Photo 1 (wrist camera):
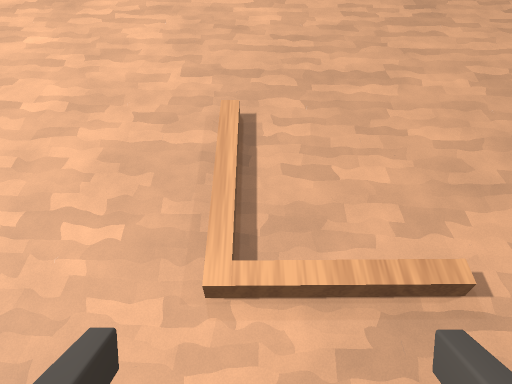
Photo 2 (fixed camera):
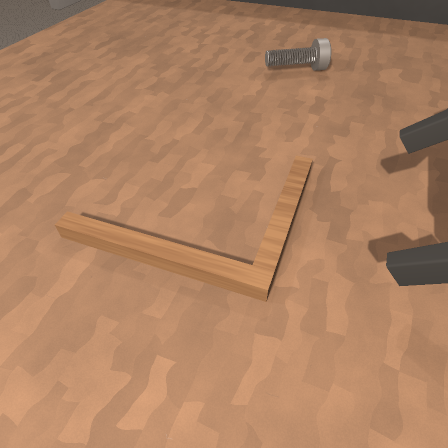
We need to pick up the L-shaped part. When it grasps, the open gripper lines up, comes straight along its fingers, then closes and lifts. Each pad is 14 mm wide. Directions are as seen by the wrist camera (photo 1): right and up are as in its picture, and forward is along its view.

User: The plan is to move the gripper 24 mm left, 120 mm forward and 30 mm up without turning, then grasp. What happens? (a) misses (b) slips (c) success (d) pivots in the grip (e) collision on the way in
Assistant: c

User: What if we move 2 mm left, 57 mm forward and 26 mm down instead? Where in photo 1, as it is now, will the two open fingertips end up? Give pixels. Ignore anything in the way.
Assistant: (160, 353) and (367, 354)
